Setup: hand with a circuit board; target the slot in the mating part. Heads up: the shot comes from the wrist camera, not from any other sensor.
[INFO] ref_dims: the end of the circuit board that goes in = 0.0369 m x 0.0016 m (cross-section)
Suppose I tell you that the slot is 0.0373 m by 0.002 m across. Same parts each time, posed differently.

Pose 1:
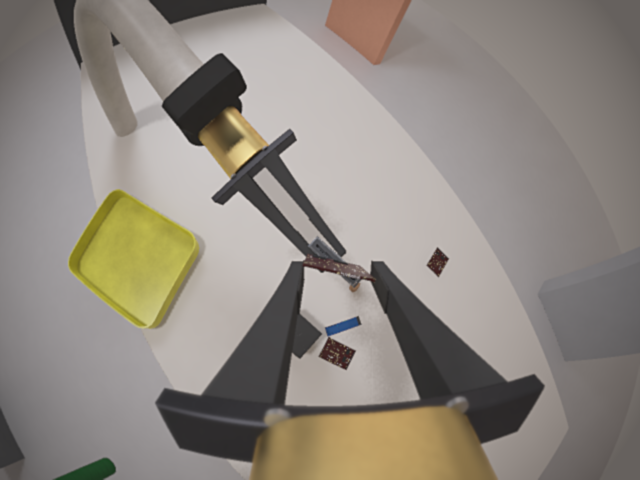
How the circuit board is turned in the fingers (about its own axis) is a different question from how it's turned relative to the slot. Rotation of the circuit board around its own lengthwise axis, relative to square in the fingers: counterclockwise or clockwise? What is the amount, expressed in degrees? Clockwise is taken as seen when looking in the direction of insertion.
12 degrees clockwise
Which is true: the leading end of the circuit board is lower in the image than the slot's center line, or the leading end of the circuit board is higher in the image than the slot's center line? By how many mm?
2.3 mm higher
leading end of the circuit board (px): (333, 260)
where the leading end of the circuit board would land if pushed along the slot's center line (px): (333, 259)
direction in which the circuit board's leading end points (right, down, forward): [0.01, -0.04, 1.00]

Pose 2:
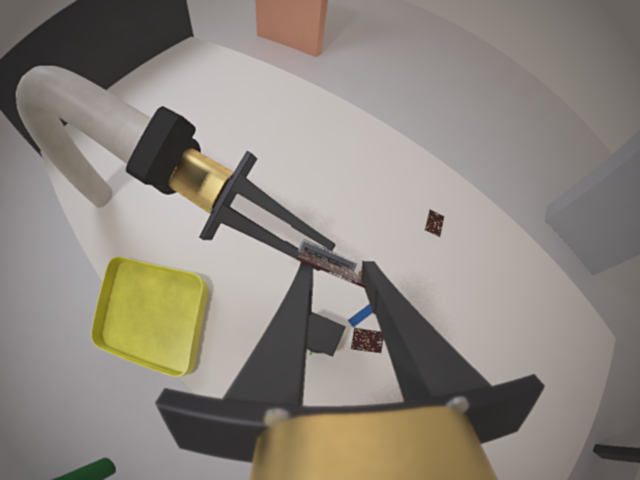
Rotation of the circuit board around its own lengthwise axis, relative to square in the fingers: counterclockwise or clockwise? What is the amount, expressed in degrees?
23 degrees clockwise
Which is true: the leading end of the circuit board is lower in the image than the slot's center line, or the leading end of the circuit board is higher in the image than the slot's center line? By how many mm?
0.2 mm lower
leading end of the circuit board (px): (328, 260)
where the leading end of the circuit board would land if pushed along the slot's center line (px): (327, 257)
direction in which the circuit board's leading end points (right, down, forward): [0.01, -0.04, 1.00]

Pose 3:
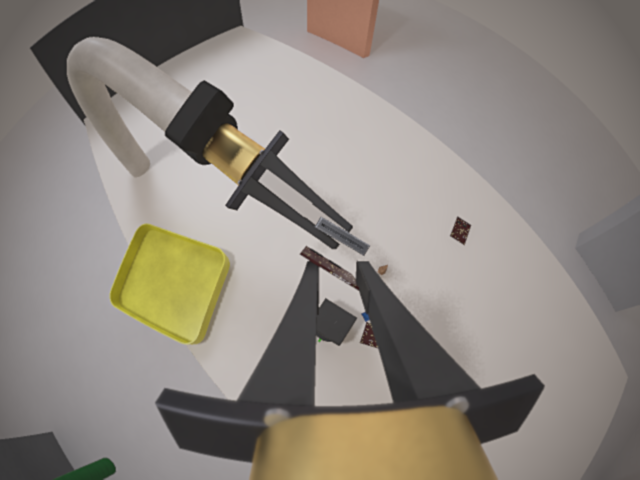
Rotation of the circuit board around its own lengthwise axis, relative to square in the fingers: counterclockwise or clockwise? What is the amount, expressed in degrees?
32 degrees clockwise
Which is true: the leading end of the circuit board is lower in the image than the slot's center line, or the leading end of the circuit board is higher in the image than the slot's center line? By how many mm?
16.2 mm lower
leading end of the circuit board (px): (328, 260)
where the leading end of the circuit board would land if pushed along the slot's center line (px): (331, 257)
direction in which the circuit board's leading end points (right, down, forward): [0.01, -0.04, 1.00]
